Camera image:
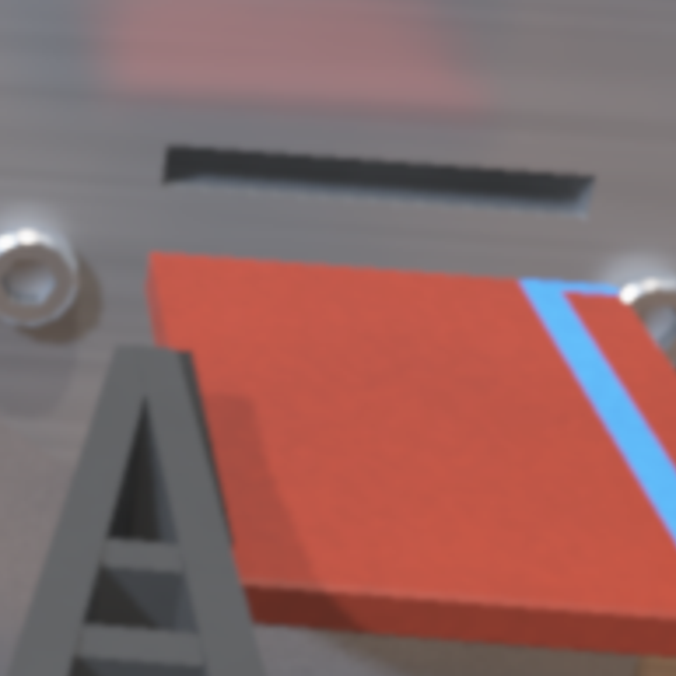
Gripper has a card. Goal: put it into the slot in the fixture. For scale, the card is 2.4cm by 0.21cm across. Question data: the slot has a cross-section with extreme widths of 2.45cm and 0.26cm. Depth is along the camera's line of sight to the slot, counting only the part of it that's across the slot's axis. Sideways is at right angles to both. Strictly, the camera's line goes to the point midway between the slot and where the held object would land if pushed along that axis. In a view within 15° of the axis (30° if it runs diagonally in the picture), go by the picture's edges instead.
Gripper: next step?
Shift the card 2.3 mm right. Then push it straight in.
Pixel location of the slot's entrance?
(376, 181)
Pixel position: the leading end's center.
(378, 286)
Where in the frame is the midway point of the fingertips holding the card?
(448, 489)
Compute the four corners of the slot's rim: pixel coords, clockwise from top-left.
(166, 144), (596, 175), (586, 218), (160, 187)
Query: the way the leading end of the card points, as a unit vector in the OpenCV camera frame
[0.06, -0.45, 0.89]
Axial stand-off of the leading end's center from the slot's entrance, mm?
13.2 mm
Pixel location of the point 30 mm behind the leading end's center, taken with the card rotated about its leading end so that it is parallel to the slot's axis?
(515, 599)
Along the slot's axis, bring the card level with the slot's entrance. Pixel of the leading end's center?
(337, 194)
